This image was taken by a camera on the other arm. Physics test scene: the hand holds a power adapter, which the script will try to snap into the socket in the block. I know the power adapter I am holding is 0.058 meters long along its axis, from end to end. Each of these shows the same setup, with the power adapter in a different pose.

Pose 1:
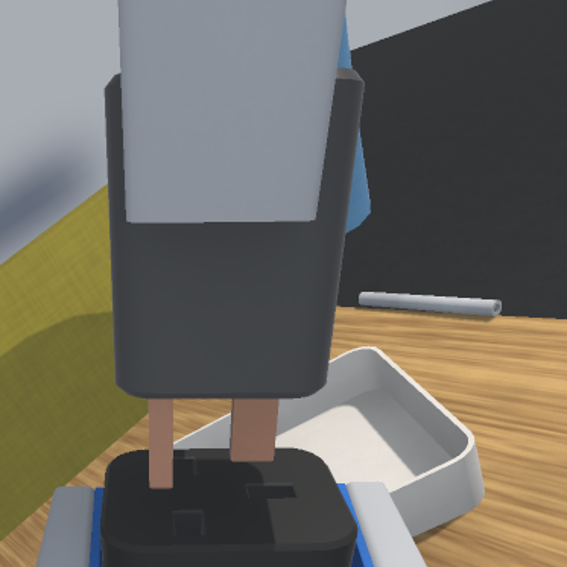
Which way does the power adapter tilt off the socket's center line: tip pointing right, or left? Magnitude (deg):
Right, 0.5 deg
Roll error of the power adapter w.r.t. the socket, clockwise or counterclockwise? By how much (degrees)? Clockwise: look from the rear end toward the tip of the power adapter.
Clockwise, 2.0 deg
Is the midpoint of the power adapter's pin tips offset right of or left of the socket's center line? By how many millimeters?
Left, 4.7 mm
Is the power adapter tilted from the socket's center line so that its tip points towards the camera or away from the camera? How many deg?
Towards, 5.4 deg
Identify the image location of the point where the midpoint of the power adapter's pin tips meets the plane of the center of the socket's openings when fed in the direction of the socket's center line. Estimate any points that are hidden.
(209, 491)

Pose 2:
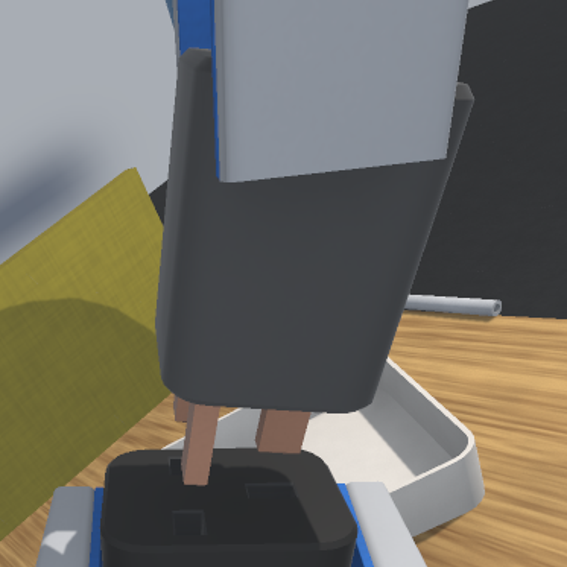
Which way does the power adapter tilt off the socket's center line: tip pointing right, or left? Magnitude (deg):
Left, 6.2 deg
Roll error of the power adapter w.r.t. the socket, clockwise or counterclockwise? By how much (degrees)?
Counterclockwise, 1.7 deg
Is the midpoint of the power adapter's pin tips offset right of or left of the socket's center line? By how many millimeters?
Right, 0.2 mm
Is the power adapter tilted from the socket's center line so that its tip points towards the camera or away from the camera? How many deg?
Away, 3.6 deg
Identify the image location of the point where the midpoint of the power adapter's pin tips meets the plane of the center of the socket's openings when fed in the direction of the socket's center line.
(234, 490)

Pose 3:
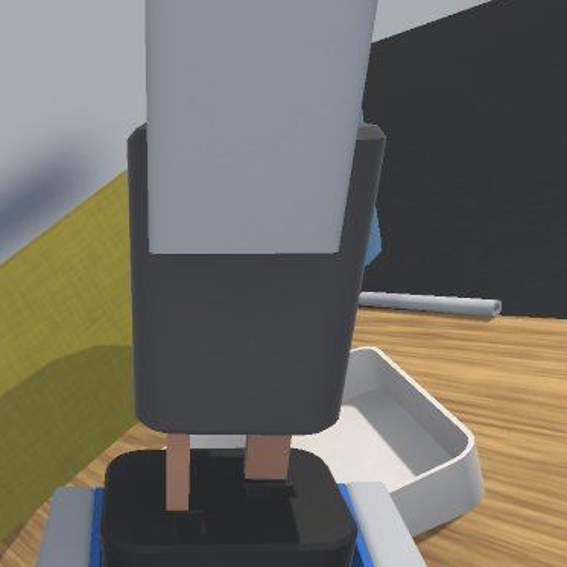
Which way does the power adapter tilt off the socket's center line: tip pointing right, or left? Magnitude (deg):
0.0 deg
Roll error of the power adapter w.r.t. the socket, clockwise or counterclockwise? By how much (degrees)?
Clockwise, 3.5 deg
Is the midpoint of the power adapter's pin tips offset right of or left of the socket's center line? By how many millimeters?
Left, 1.7 mm
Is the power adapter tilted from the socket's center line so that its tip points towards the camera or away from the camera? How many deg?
0.0 deg
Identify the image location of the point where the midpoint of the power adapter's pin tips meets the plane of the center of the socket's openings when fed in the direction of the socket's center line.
(225, 486)
